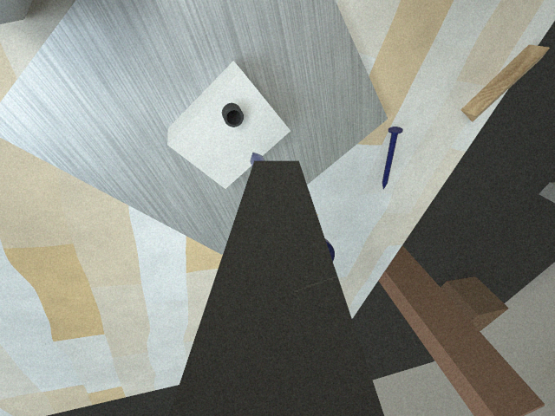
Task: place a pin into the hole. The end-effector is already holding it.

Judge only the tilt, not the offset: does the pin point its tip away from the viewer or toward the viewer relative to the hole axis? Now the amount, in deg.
7 degrees away
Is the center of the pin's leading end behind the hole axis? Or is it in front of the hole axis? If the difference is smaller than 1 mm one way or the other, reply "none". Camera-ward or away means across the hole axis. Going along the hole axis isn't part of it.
In front
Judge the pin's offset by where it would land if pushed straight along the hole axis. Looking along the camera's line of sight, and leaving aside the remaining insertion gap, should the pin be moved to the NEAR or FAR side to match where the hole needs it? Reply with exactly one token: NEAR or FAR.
FAR
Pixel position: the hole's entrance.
(233, 117)
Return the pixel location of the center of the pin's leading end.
(253, 153)
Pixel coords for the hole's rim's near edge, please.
(230, 110)
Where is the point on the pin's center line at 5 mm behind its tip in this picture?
(255, 158)
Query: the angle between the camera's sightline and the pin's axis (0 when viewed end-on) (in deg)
23
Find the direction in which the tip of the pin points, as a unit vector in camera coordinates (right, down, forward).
[-0.25, -0.53, 0.81]
